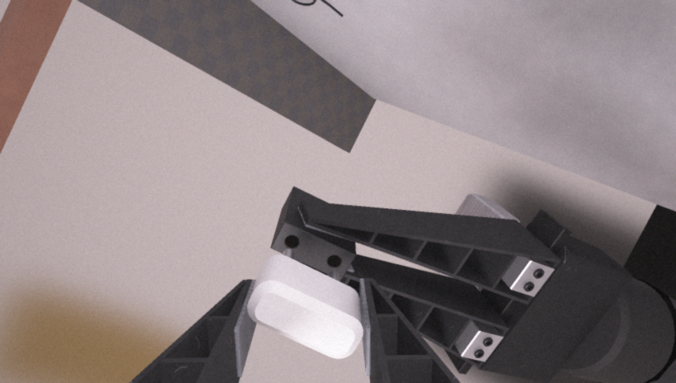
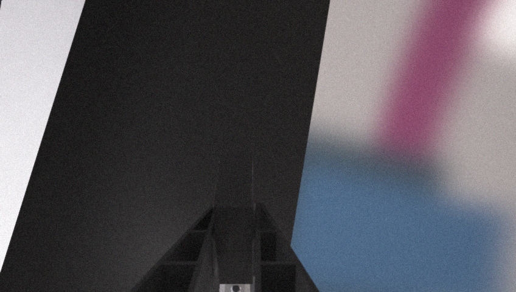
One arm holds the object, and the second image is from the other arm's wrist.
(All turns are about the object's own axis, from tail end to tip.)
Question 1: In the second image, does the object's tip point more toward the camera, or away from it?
toward
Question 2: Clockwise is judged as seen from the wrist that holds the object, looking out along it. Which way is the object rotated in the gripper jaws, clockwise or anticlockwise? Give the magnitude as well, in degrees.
28 degrees clockwise
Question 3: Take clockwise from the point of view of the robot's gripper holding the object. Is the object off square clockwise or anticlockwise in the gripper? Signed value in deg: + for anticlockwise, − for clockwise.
-28
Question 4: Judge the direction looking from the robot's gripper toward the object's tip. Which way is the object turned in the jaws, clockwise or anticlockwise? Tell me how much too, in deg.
28 degrees clockwise
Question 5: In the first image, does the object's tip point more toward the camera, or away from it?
away
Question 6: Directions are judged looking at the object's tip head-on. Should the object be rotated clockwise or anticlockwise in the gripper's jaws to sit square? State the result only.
clockwise
